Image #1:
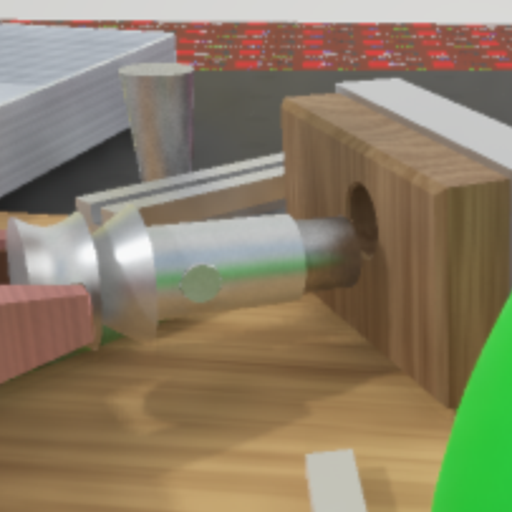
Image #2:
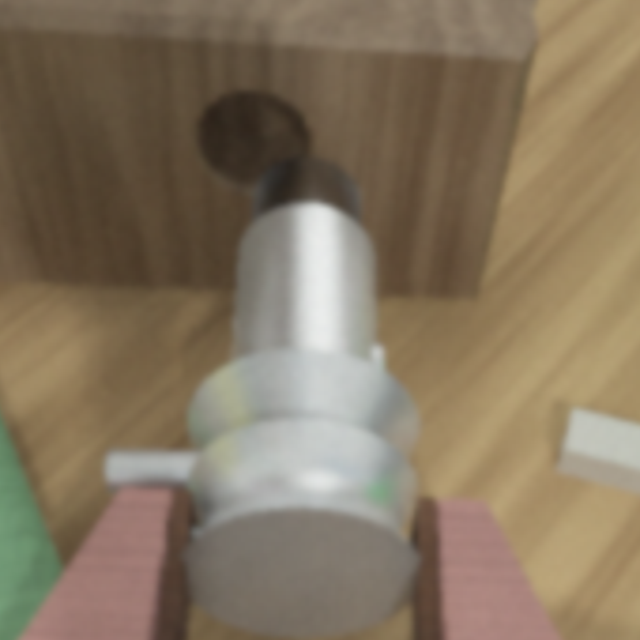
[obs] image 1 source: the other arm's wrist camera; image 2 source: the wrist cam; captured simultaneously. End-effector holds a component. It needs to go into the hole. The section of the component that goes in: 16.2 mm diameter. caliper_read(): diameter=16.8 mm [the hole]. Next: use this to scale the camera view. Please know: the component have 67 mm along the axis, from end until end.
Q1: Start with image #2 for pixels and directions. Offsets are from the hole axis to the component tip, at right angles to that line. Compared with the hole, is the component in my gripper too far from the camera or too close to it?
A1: It's too far from the camera.
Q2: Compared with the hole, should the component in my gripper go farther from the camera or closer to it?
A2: It should go closer to the camera.
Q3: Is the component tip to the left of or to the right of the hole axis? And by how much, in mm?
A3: right, 8 mm
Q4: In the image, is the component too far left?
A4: No
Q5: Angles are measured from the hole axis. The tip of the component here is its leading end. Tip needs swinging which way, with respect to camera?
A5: Toward the camera.
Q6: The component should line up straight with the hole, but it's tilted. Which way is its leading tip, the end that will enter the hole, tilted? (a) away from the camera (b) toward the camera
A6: a
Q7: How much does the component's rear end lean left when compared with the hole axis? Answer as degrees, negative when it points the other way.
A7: 1
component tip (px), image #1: [347, 251]
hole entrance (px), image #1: [361, 220]
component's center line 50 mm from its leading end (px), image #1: [112, 278]
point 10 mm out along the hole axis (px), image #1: [320, 226]
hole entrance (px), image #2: [253, 145]
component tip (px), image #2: [307, 200]
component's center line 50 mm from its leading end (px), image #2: [303, 462]
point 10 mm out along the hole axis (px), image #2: [251, 190]
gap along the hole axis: 7 mm
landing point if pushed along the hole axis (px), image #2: [307, 169]
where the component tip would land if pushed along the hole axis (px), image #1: [376, 246]
